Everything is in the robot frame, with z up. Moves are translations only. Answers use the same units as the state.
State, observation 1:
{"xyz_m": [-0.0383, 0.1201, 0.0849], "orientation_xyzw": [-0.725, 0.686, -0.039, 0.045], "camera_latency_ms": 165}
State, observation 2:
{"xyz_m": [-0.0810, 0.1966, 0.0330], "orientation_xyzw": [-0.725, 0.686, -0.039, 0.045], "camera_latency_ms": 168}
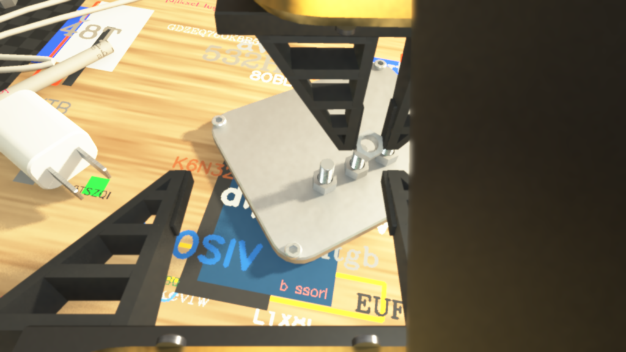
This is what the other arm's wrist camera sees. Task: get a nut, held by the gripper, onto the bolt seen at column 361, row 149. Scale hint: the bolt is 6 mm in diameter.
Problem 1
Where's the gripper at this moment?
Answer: [-0.0810, 0.1966, 0.0330]
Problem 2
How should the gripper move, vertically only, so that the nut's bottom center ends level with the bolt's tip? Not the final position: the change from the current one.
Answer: [0.0000, 0.0000, -0.0109]
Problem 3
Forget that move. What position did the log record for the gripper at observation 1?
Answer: [-0.0383, 0.1201, 0.0849]
